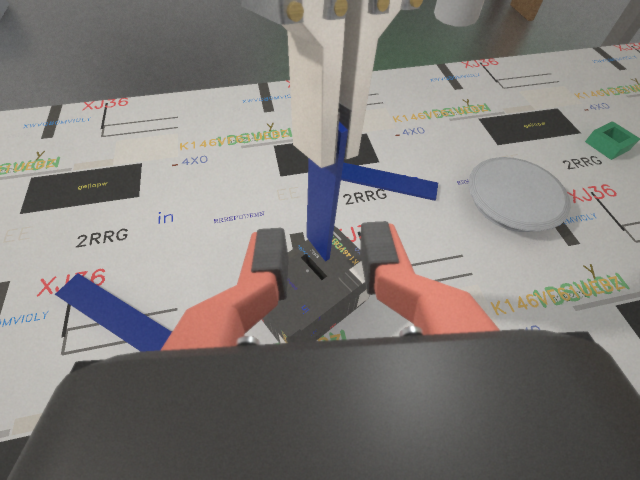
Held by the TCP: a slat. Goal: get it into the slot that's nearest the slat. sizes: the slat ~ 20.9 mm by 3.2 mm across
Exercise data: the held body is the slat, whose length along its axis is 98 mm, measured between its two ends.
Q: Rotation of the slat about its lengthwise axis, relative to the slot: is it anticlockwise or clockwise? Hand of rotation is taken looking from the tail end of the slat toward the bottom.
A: Clockwise
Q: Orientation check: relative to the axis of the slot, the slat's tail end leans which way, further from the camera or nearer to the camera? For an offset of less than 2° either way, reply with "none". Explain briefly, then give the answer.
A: Bottom at [317, 248]
50 mm back along its center line: [322, 195]
If it were straight, that would be at [319, 193]
The difference has a component of 2.0 px nearer to the camera
At about 1.51 px/mm, that's 2.0 / 1.51 = 1.3 mm
Its tail end leans asin(1.3 / 50) = 1° that way, so its bottom points further from the camera
So: none
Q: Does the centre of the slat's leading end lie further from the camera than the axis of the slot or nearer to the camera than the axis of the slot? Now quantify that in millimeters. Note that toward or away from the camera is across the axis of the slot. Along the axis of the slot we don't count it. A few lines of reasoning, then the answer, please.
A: Bottom at [317, 248], slot at [313, 266]
Gap along the axis ≈ 23.8 mm
Pushed straight in, it lands at [317, 267]
Its miss has a component of 0.8 px nearer to the camera
Scale that way ≈ 1.3 px/mm
Offset = 0.8 / 1.3 = 0.6 mm
So: Nearer, 0.6 mm
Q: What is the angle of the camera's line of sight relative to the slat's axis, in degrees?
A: 32°
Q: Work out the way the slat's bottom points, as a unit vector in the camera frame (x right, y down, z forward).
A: [-0.05, 0.54, 0.84]
